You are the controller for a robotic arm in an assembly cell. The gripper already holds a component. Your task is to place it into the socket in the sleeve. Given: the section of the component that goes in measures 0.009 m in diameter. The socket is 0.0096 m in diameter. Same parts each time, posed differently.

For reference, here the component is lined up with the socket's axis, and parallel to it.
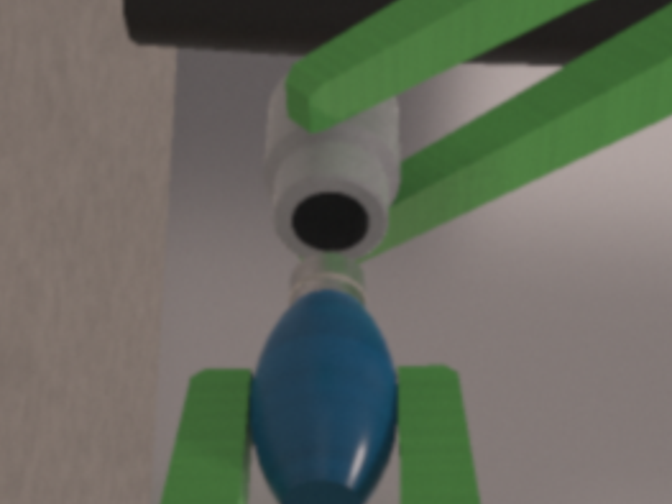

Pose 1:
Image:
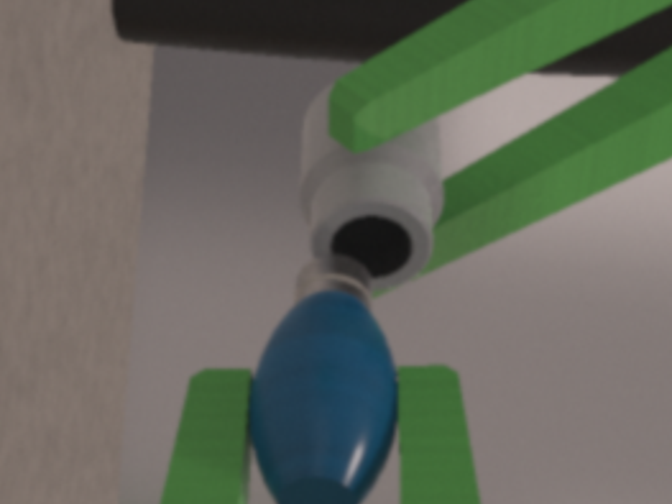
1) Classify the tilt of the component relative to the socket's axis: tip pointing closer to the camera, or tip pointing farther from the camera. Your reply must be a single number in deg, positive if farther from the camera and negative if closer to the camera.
+1
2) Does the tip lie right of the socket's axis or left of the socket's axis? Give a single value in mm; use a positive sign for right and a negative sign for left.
-4.3
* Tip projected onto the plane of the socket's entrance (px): [334, 275]
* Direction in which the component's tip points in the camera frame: [0.04, -0.73, 0.68]

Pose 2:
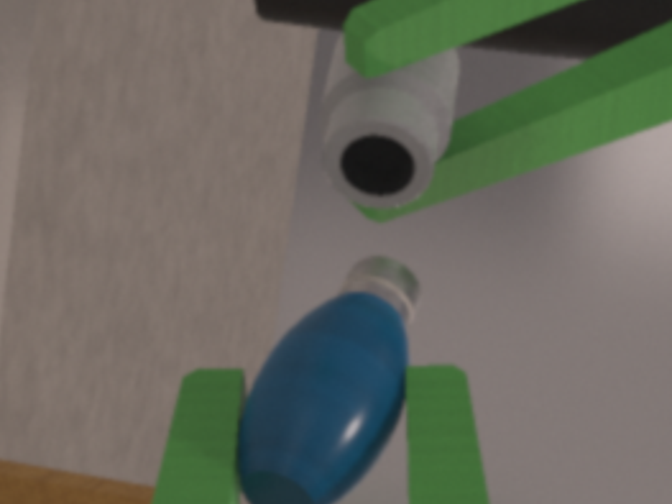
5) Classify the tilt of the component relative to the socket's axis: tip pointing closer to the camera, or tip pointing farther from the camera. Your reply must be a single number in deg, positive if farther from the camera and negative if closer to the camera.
-2
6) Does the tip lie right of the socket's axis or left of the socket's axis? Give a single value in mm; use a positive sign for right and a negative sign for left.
+3.5
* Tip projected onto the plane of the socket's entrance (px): [403, 175]
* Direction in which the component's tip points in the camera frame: [0.34, -0.71, 0.62]

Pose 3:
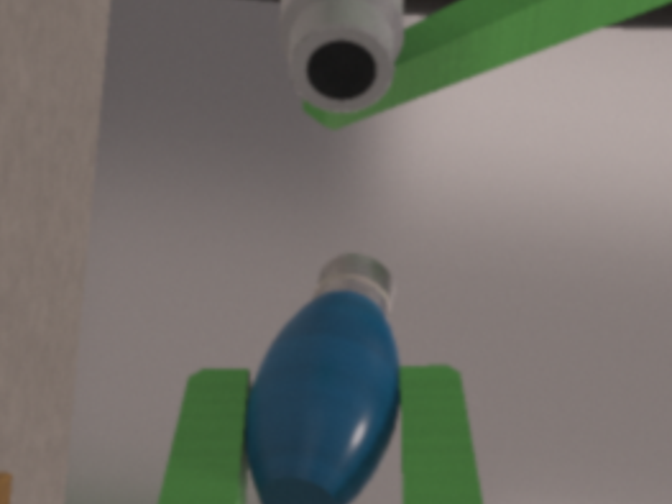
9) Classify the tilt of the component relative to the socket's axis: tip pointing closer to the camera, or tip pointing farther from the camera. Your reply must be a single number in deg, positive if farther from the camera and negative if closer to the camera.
+1
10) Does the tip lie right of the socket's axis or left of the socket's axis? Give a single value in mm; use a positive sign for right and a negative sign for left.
+1.9
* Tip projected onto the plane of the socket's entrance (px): [355, 82]
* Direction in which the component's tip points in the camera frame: [0.18, -0.73, 0.66]

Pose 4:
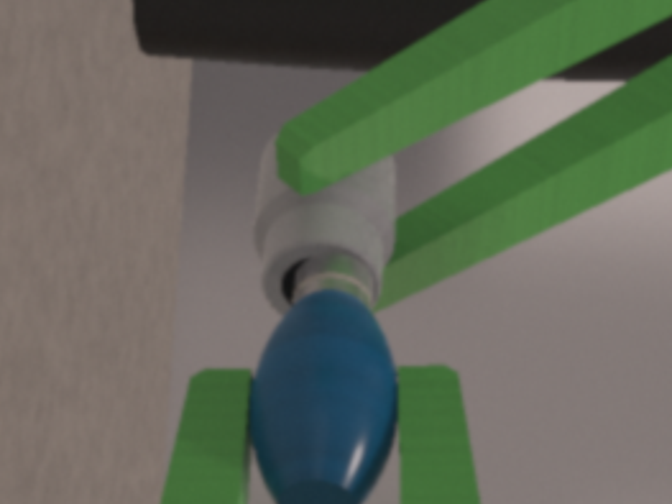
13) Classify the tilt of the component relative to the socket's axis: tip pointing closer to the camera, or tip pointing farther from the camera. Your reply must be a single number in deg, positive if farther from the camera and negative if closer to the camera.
0
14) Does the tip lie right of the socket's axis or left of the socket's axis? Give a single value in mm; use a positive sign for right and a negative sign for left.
+1.5
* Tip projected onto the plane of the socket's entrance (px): [334, 279]
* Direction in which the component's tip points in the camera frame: [0.04, -0.74, 0.67]

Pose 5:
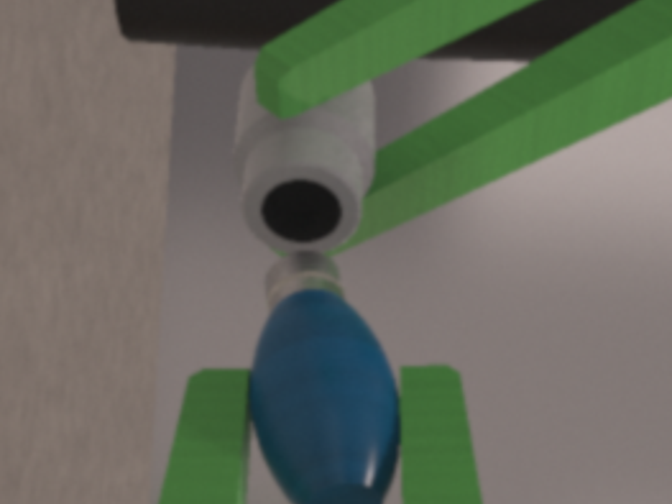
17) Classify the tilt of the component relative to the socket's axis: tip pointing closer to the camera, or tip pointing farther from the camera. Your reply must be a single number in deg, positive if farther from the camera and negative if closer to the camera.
-1
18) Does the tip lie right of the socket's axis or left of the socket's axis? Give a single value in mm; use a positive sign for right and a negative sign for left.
+0.5
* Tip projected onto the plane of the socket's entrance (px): [304, 238]
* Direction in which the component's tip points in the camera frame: [-0.15, -0.76, 0.63]

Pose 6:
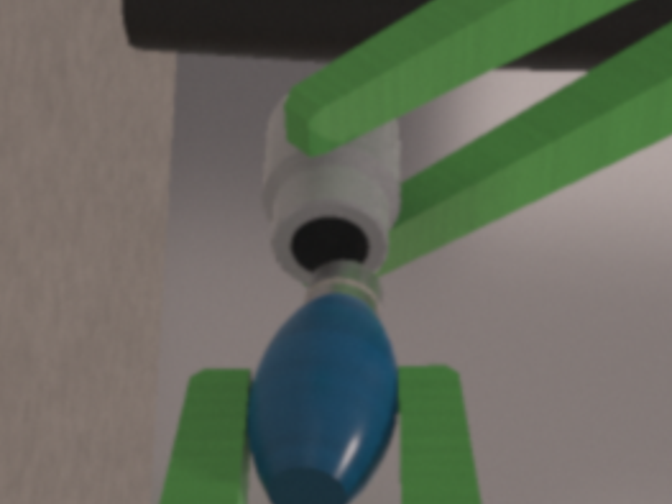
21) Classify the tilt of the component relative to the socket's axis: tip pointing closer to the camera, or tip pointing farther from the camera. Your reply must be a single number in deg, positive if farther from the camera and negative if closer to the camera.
+5
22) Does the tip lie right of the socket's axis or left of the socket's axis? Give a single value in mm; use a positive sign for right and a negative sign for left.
+2.0
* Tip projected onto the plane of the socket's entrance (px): [346, 253]
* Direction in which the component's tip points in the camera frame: [0.11, -0.68, 0.72]

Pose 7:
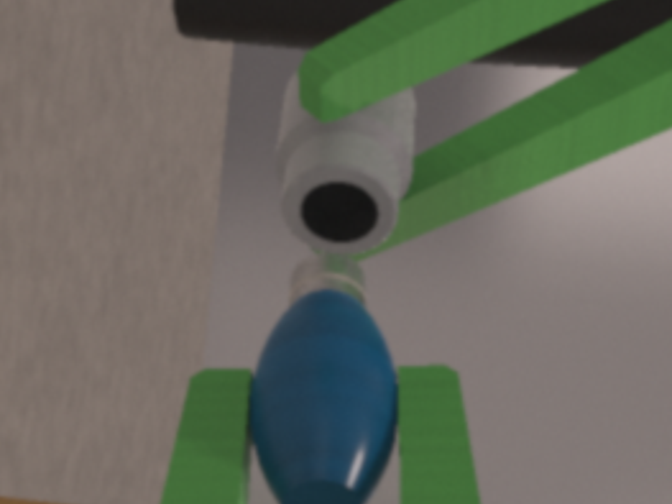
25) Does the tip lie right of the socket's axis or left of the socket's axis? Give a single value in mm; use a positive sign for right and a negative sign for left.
-0.5
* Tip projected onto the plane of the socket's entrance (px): [334, 221]
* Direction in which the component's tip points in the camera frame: [0.01, -0.74, 0.67]
